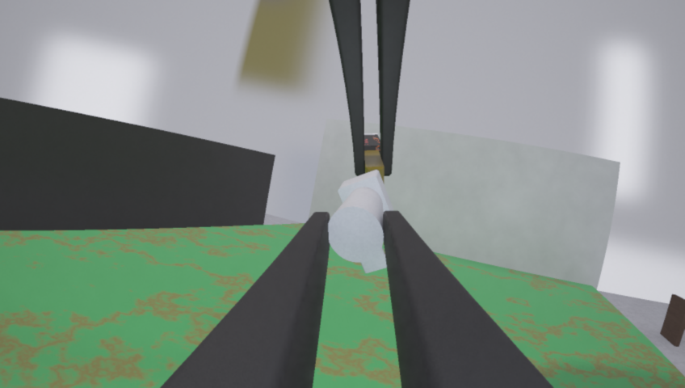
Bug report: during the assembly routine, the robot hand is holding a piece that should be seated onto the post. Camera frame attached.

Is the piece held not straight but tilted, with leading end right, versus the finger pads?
Yes

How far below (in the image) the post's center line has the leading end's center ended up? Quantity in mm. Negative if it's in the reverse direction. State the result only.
1.0

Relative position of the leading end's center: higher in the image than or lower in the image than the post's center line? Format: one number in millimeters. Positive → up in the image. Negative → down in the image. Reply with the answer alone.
-1.0

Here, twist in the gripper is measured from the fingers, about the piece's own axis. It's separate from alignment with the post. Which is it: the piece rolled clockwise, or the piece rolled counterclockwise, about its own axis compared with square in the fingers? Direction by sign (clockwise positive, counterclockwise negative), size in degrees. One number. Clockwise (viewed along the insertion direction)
-21

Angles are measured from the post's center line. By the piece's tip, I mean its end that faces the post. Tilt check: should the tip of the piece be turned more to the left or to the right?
left

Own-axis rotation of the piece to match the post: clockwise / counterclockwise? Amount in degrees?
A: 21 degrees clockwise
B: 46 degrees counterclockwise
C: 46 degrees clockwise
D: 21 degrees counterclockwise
A

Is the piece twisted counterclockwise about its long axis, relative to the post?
Yes
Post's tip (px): (375,179)
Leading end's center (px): (368,196)
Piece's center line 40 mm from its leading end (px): (355,233)
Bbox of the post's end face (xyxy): [367, 169, 382, 189]

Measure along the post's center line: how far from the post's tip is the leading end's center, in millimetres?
Hard to tell from nearly end-on: probably 17 to 36 mm. A look from the side would settle it.
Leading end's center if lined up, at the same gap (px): (378,194)
